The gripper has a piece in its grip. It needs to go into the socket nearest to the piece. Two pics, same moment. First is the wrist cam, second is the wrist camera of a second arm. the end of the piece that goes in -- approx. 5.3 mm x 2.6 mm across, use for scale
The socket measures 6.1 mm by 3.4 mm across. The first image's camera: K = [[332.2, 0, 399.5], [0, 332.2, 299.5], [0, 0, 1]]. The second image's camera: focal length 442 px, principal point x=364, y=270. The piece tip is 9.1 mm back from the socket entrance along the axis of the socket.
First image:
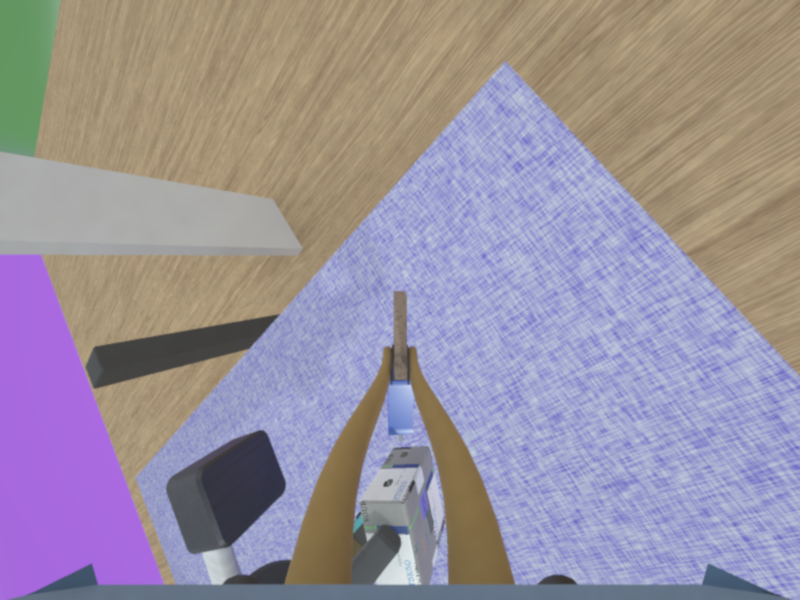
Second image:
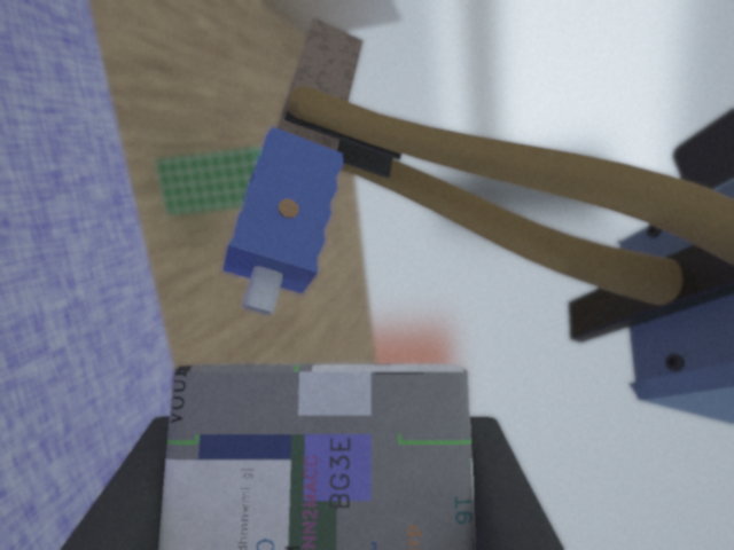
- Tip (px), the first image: x=399, y=438
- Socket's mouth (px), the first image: x=404, y=453
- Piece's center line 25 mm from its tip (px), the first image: x=399, y=391
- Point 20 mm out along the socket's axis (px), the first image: x=396, y=414
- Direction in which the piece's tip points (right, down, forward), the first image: [0.00, 0.97, 0.24]
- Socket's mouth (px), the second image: x=240, y=364
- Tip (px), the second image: x=257, y=310
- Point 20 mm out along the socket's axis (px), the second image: x=246, y=248
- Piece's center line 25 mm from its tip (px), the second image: x=291, y=192
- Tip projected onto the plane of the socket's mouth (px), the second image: x=254, y=364
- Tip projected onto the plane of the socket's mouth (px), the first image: x=403, y=456
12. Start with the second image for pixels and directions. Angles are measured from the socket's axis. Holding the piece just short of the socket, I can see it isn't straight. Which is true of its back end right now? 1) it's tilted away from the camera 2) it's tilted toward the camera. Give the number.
1
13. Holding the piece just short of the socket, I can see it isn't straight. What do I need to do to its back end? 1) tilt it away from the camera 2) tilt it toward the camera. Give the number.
2
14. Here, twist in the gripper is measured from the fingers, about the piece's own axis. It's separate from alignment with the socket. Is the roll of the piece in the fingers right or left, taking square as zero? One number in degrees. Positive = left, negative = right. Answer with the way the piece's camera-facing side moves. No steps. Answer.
-3
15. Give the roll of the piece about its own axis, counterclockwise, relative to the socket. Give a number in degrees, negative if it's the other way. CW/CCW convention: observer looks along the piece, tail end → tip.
+20
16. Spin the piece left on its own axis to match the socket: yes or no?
Yes
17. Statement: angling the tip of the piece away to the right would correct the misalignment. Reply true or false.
true
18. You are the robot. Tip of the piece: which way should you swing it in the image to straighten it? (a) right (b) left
a
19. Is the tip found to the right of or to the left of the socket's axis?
Right
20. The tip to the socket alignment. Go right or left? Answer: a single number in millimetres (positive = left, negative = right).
+2
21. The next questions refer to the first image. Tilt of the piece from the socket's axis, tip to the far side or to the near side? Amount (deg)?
14° to the far side
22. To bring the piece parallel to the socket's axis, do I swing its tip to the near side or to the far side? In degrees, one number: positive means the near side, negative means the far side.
+14
